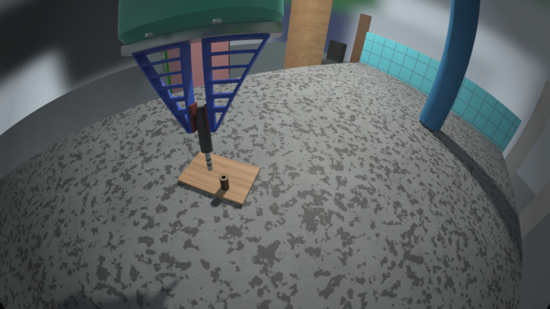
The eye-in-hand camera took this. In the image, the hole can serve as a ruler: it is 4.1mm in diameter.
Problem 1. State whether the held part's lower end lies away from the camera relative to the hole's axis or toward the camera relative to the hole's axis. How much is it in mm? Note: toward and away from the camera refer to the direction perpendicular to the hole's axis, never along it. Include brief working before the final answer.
Tip at [210, 170], hole at [223, 177]
Gap along the axis ≈ 42.7 mm
Pushed straight in, it lands at [218, 206]
Its miss has a component of 27.5 px toward the camera
Scale that way ≈ 0.93 px/mm
Offset = 27.5 / 0.93 = 29.6 mm
=> 29.6 mm toward
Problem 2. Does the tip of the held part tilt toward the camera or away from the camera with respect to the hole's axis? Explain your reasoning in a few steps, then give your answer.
If it were straight, the held part would be seen about 44° from end-on
It's seen about 60° from end-on
Its tail end leans 60 - 44 = 16° away from the camera, so its tip points toward the camera
=> toward
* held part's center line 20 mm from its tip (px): [205, 141]
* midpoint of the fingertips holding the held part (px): [203, 129]
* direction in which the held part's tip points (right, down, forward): [0.00, 0.90, 0.44]
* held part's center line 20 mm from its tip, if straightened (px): [206, 146]
